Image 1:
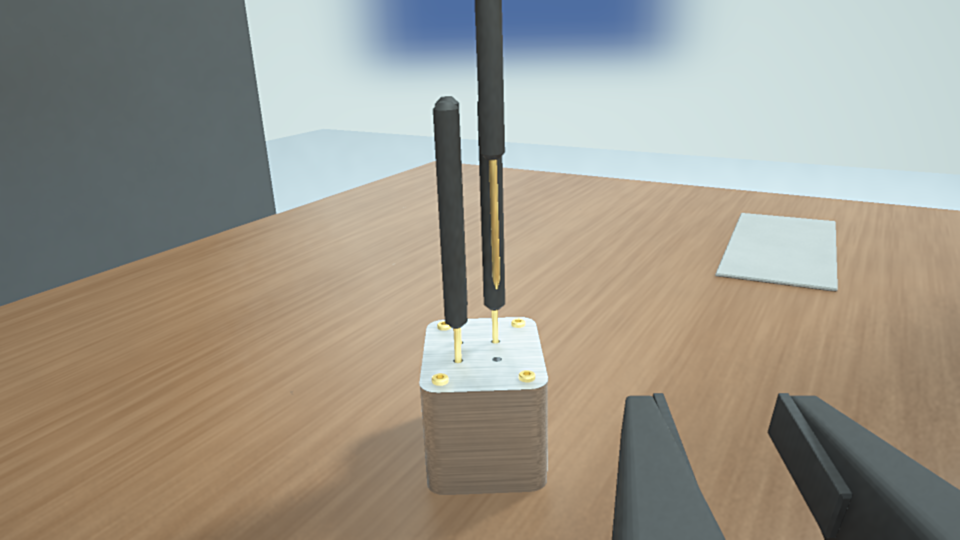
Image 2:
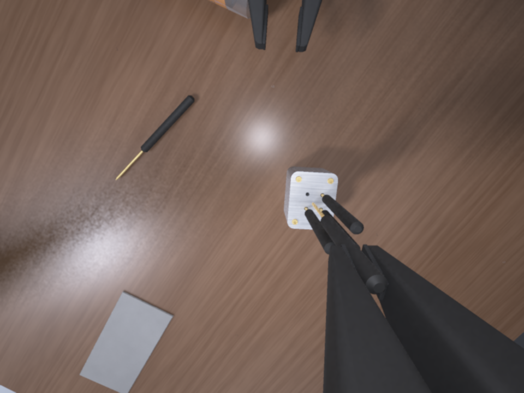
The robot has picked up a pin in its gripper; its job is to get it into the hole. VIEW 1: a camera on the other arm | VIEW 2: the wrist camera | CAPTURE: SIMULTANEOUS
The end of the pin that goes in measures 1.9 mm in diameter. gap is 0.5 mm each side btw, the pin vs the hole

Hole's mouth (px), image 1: x=497, y=359
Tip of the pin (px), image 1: x=496, y=288
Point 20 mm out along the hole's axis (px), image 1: x=495, y=294
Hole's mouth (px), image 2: x=307, y=194
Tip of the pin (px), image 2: x=312, y=202
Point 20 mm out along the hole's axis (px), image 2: x=312, y=200
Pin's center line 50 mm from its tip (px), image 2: x=333, y=230
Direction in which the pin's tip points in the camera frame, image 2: [0.00, -0.23, 0.97]
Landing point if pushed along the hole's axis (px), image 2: x=306, y=195
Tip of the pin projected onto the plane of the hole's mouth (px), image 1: x=498, y=357
